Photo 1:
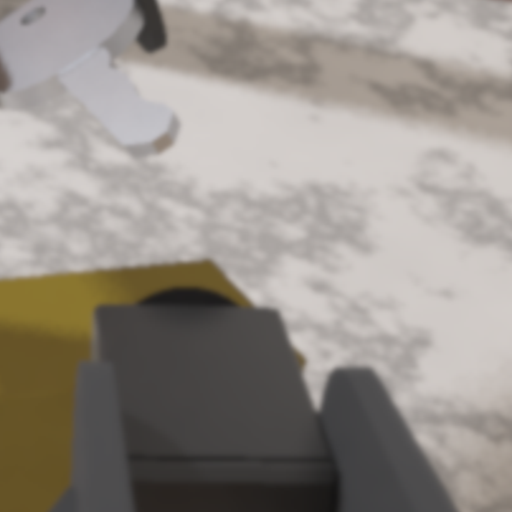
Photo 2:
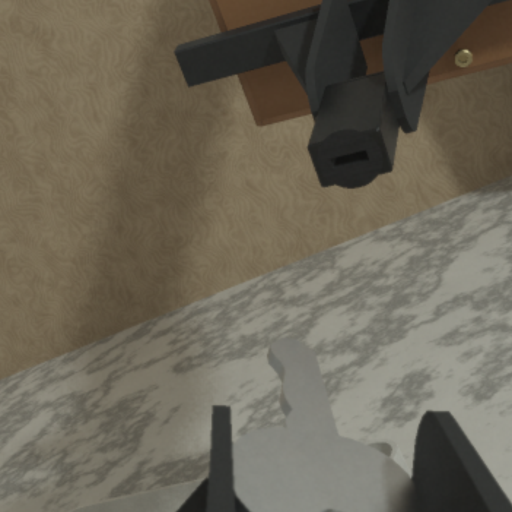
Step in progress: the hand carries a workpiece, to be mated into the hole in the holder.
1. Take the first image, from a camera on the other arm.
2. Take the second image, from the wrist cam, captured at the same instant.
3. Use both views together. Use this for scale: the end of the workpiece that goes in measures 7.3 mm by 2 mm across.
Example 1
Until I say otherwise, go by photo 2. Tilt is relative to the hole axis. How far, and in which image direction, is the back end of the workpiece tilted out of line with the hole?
13° to the right
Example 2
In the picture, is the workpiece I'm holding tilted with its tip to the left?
Yes
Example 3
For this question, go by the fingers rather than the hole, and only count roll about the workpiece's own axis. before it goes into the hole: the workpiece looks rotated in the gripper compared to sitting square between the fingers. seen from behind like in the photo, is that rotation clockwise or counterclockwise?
clockwise
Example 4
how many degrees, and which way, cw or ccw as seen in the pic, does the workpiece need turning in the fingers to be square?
10° ccw
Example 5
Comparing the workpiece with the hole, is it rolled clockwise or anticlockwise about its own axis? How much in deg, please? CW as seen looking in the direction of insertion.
33 degrees clockwise
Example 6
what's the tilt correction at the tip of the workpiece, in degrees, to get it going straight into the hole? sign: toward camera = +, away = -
+13°
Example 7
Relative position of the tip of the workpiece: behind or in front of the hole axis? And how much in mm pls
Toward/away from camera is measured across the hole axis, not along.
0.6 mm behind
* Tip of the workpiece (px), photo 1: [162, 143]
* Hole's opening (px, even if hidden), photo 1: [184, 361]
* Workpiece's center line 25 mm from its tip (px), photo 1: [90, 74]
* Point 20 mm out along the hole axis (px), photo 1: [166, 277]
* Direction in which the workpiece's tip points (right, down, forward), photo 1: [0.36, 0.36, -0.86]
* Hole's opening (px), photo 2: [349, 159]
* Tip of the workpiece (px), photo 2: [288, 344]
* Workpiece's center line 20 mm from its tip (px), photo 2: [304, 411]
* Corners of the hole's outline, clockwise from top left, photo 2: [330, 158], [366, 149], [369, 160], [333, 168]
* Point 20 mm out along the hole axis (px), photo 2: [338, 208]
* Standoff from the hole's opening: 62.3 mm
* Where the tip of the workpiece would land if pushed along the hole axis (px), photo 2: [335, 158]
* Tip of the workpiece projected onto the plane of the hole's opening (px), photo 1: [218, 352]
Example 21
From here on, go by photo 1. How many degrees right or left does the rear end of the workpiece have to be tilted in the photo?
15° right.
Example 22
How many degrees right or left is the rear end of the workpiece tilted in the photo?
15° left.
